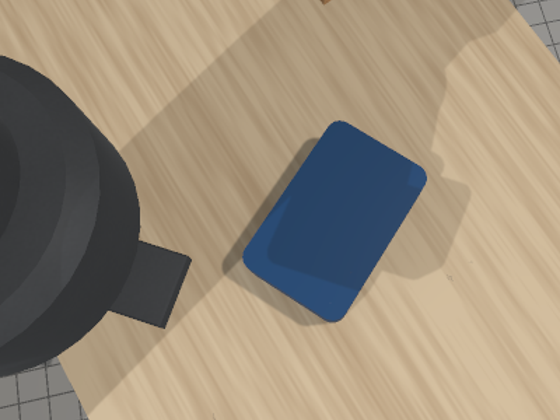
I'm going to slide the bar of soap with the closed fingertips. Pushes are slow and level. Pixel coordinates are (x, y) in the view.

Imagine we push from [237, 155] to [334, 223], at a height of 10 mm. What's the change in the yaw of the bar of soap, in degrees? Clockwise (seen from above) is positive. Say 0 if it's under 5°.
0
